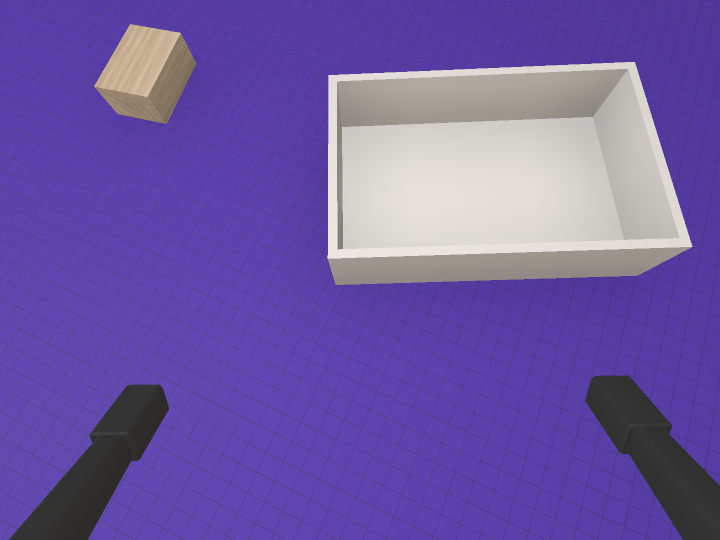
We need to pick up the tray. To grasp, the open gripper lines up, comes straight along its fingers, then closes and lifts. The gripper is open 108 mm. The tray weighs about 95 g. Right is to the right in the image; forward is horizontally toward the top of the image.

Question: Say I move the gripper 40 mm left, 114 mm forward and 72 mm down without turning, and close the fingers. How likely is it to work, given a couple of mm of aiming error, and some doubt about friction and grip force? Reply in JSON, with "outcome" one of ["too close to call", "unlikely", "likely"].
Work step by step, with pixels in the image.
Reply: Open fingertips: [191, 172] and [399, 165]
Their height above the table: 12 mm
Way in: clear.
The fingers overlap it by 37 mm from their tips.
Width at the pads: 3 mm
Once gripped, the pads press on it head-on.
Weight: about 95 g
Center of mass: [479, 181]
The pads can hold that.
Answer: {"outcome": "likely"}

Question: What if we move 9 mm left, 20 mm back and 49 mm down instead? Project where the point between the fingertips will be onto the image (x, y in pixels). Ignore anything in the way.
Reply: [348, 459]

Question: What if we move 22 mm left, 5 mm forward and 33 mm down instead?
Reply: [309, 380]
